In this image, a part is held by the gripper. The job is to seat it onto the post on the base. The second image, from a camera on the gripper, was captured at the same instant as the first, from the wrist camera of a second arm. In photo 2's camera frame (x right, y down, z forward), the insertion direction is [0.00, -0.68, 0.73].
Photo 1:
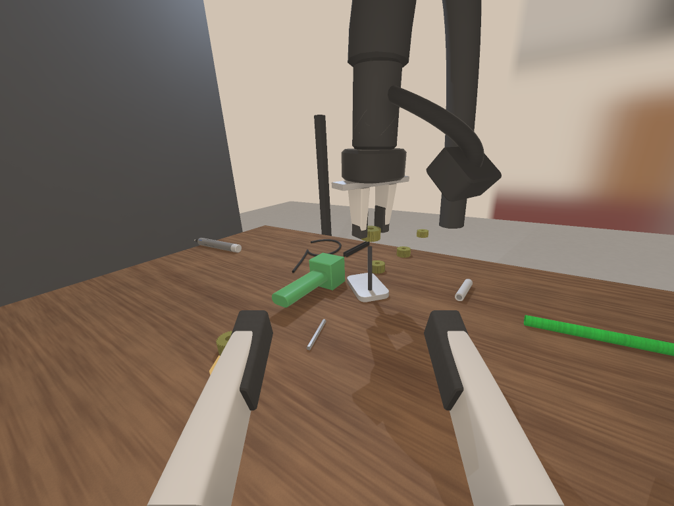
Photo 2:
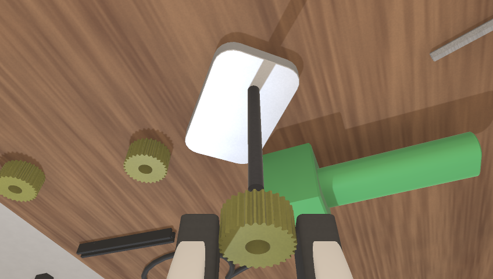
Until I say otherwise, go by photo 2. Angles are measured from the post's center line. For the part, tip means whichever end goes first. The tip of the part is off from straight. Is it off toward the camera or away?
away
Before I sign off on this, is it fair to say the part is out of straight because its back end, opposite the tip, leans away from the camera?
No
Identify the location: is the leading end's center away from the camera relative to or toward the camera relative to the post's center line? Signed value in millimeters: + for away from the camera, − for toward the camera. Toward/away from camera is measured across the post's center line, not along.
-0.7
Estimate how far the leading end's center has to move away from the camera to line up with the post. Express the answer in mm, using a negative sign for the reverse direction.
0.7
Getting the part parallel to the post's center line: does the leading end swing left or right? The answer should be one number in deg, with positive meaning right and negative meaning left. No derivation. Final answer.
0
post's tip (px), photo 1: (369, 246)
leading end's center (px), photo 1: (370, 238)
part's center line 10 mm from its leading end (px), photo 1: (370, 230)
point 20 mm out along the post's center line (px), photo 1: (369, 230)
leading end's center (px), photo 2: (256, 213)
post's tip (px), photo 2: (256, 188)
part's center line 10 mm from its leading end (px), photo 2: (257, 240)
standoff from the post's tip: 10.5 mm
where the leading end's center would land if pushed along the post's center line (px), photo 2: (256, 187)
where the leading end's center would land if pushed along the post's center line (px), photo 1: (370, 246)
